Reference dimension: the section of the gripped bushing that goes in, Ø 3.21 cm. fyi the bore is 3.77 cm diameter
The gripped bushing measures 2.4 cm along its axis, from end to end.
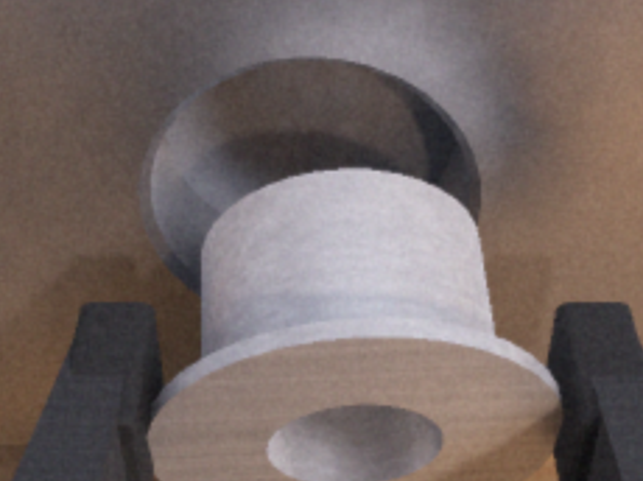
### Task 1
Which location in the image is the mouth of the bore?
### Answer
x=310, y=205

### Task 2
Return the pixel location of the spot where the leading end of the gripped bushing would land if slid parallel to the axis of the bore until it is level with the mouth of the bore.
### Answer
x=340, y=227

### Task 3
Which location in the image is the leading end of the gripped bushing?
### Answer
x=340, y=259

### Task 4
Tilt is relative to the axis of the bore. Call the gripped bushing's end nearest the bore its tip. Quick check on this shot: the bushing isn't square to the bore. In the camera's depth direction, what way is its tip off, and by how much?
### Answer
Toward the camera, 14°

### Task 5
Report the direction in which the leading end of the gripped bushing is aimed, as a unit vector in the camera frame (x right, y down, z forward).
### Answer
[-0.06, -0.82, 0.57]

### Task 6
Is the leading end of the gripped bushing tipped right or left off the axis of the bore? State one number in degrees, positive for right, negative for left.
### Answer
-3

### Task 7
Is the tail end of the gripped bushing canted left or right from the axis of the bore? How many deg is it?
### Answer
3° right

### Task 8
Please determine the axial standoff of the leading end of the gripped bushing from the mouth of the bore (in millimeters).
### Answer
5.9

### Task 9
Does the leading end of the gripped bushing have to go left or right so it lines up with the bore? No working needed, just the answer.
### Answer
Left

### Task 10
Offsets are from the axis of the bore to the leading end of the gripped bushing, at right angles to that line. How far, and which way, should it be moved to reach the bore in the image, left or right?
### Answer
3.5 mm left

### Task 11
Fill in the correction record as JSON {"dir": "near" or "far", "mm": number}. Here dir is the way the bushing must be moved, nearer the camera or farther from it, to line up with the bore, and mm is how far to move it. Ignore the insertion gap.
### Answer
{"dir": "near", "mm": 3.3}

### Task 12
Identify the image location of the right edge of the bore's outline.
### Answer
x=469, y=205

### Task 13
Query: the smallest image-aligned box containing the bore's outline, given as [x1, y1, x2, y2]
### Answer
[149, 68, 470, 321]

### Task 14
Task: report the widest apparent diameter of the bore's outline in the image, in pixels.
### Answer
320

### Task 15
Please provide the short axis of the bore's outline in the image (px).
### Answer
253

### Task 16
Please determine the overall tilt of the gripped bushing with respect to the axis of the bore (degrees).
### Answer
14
